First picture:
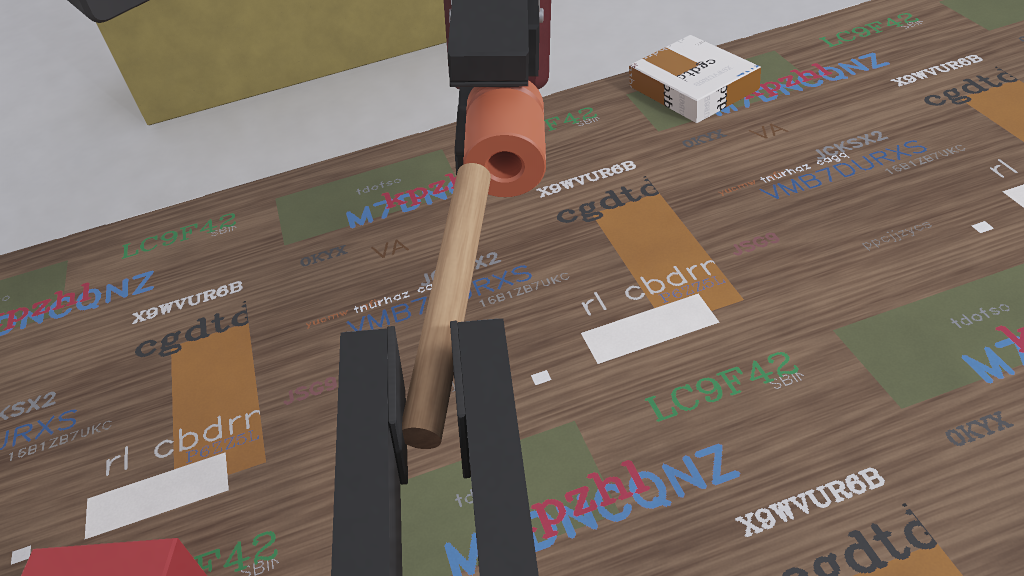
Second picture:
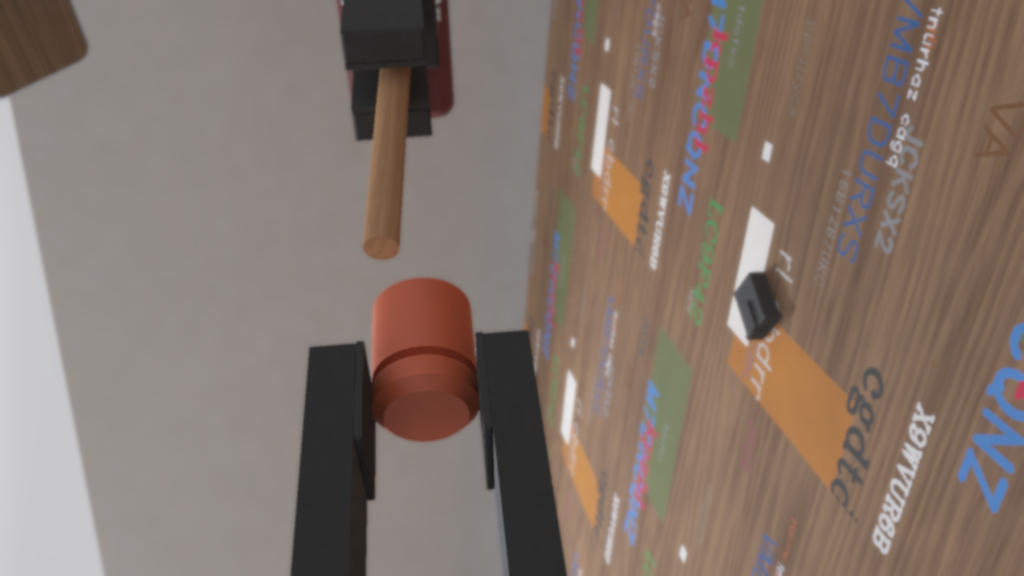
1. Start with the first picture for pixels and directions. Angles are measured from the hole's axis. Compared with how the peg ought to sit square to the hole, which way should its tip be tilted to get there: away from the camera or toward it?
Away from the camera
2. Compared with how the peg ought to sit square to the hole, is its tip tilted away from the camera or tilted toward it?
Toward it
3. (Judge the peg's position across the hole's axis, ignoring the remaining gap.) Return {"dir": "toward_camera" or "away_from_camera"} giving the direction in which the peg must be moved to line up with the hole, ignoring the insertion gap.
{"dir": "away_from_camera"}
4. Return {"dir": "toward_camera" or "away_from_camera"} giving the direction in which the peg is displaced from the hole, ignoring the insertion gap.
{"dir": "toward_camera"}
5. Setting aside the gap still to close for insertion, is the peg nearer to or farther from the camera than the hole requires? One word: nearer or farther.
nearer
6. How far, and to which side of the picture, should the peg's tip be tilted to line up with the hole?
6° to the left
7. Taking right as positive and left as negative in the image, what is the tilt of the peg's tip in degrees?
6°
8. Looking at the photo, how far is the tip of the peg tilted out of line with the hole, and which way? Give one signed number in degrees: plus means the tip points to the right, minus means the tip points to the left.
6°
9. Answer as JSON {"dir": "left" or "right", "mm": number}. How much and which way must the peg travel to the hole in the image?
{"dir": "right", "mm": 6}
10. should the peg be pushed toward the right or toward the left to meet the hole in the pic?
toward the right
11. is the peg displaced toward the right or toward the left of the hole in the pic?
toward the left
